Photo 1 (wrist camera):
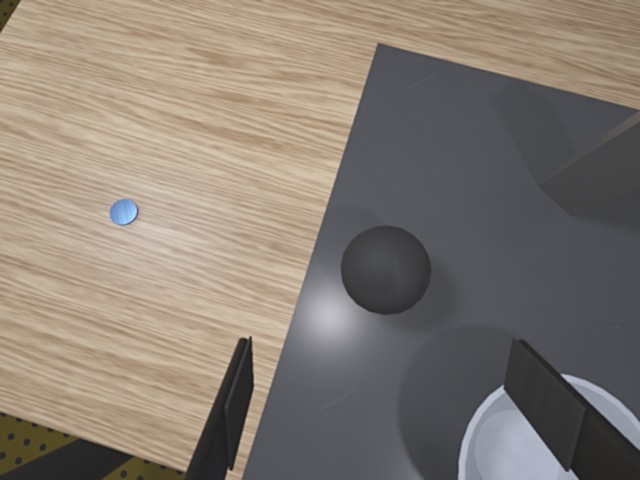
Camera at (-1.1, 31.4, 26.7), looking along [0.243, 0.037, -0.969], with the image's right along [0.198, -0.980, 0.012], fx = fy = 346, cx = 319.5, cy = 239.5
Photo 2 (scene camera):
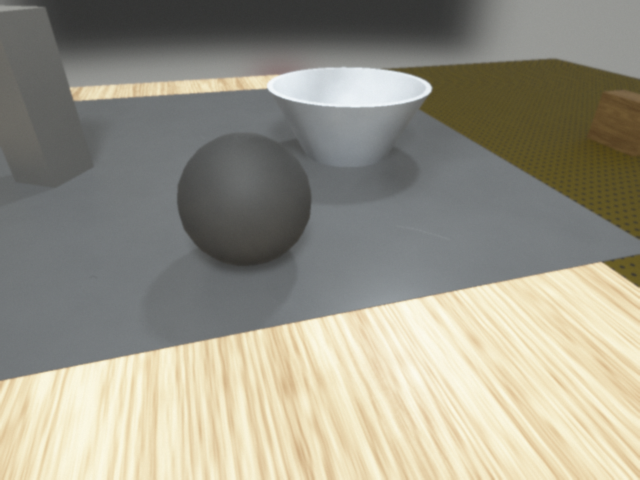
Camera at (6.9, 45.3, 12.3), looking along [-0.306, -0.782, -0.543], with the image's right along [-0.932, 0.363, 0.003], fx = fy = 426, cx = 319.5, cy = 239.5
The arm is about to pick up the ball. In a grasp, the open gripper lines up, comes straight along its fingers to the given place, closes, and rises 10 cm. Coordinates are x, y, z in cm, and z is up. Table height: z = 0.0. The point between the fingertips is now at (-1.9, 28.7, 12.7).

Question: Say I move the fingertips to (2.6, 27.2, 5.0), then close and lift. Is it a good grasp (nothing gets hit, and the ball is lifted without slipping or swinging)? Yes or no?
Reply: No

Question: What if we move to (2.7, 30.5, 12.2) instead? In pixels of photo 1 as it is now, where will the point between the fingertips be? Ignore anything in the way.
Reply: (355, 243)
